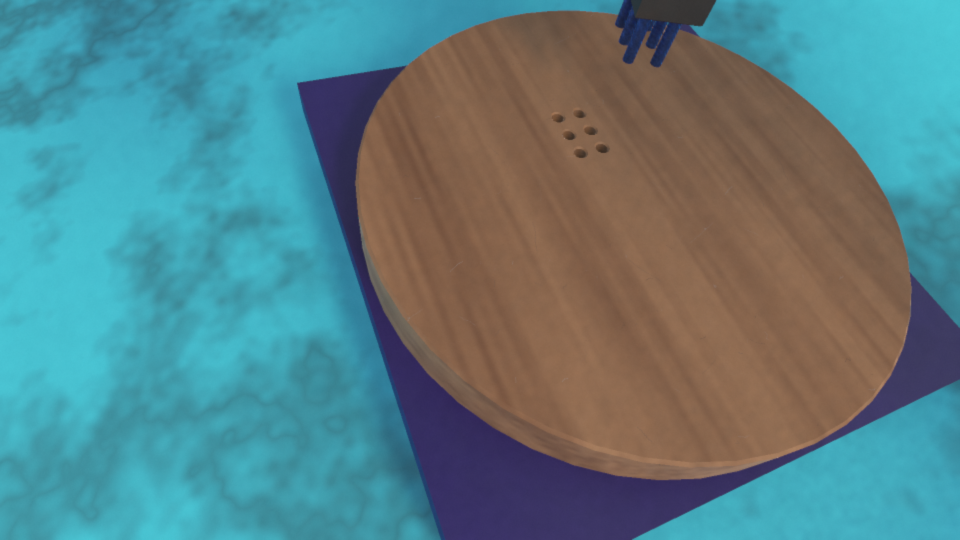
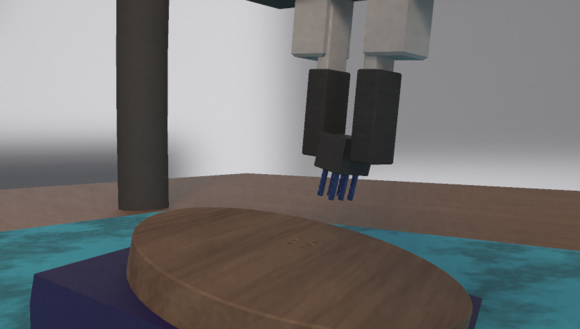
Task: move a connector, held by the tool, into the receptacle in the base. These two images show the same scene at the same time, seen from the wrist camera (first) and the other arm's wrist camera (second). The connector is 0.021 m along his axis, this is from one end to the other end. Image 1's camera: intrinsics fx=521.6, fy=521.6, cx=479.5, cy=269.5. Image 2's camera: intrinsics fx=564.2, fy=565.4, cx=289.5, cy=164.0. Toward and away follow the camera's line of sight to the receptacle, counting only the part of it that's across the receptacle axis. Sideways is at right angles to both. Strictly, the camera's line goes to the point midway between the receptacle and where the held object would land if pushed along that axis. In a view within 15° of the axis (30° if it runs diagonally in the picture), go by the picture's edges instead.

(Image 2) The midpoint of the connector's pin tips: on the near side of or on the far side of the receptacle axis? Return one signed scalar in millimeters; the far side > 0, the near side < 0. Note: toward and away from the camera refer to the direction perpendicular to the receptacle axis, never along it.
-0.3
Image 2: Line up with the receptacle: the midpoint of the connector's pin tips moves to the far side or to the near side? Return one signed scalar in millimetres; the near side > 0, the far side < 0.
-0.3
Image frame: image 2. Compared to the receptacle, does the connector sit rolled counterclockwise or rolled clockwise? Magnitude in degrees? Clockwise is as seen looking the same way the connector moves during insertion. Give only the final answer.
22° clockwise
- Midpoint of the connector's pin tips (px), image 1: [637, 43]
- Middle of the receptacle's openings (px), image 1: [579, 132]
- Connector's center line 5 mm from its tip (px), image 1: [648, 18]
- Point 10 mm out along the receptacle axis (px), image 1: [594, 92]
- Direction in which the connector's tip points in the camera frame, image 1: [-0.13, 0.52, 0.85]
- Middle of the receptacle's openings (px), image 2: [303, 242]
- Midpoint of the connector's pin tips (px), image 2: [334, 197]
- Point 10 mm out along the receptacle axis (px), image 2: [309, 214]
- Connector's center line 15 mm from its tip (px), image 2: [344, 155]
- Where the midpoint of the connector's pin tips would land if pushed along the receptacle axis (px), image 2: [323, 247]
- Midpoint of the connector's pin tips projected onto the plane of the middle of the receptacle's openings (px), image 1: [605, 119]
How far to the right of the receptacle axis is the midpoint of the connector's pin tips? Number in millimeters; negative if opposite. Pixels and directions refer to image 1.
3.9
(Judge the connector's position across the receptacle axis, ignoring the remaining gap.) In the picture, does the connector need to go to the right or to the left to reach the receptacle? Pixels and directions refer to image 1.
It needs to go to the left.
